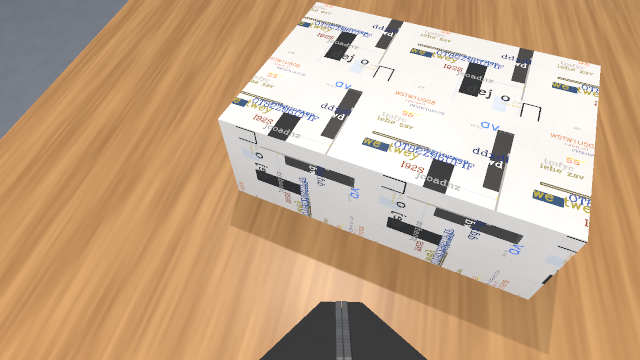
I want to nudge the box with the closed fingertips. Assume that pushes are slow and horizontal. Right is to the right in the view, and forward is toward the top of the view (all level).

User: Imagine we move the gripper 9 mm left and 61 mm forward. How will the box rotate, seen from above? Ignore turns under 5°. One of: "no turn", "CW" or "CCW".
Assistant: CW
